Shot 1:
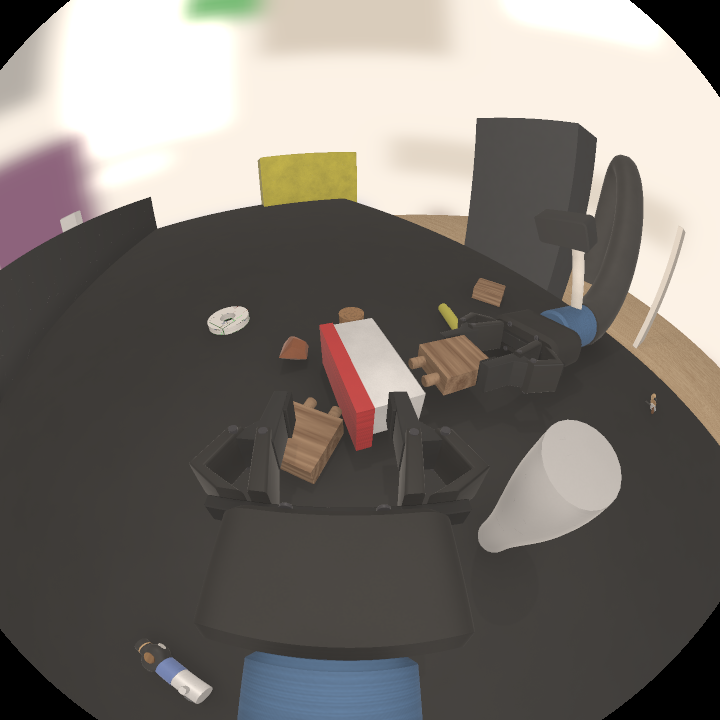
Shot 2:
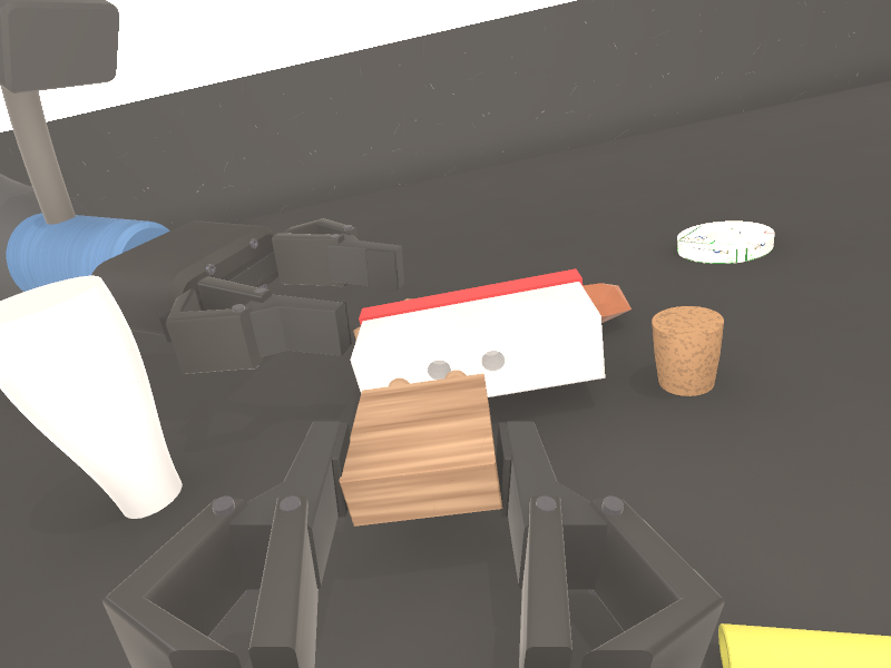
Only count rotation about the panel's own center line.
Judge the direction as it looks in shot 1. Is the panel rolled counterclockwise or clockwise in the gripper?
clockwise

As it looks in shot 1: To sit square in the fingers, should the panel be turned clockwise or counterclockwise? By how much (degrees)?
counterclockwise, 9°

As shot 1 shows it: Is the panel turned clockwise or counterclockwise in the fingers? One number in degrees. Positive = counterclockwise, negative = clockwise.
-9
